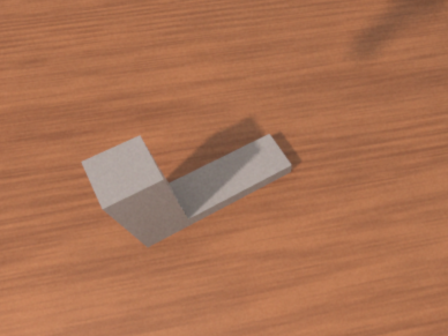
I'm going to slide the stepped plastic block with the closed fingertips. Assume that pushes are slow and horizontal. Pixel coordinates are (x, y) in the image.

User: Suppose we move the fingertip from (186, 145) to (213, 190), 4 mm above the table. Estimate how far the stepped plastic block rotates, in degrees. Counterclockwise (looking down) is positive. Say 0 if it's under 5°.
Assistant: -28

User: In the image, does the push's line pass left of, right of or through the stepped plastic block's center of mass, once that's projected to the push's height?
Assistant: Right of it

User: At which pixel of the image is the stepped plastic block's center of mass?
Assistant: (171, 191)
